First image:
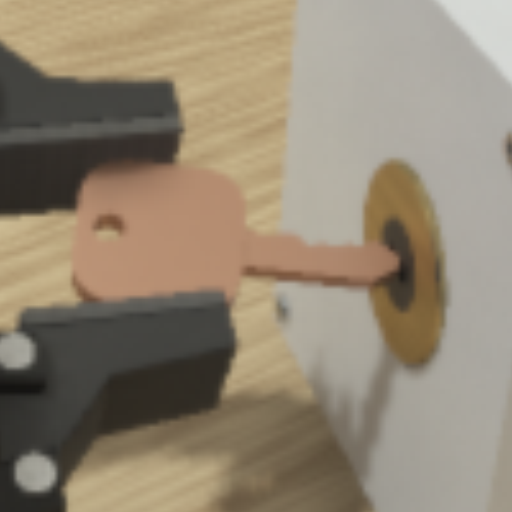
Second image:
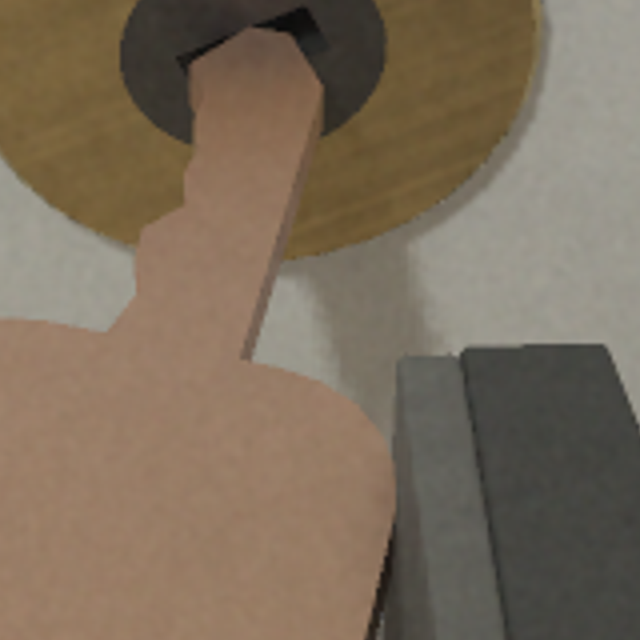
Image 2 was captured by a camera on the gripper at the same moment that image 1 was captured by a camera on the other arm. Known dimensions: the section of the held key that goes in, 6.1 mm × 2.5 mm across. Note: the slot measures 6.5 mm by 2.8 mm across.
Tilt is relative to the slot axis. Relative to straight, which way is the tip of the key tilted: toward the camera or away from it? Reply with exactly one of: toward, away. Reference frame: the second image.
toward
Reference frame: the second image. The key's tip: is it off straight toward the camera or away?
Toward, by 2°.
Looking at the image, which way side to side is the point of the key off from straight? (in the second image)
Right
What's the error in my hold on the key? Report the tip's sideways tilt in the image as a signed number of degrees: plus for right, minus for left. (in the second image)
17°
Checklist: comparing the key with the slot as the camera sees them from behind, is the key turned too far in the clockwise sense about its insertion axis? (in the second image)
Yes
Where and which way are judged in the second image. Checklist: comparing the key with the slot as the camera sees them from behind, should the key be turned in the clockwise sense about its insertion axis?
No
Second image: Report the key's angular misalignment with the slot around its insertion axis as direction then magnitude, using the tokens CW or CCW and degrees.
CW 26
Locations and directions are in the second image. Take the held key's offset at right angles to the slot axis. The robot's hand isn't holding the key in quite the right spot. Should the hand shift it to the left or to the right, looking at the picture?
It should shift it to the left.
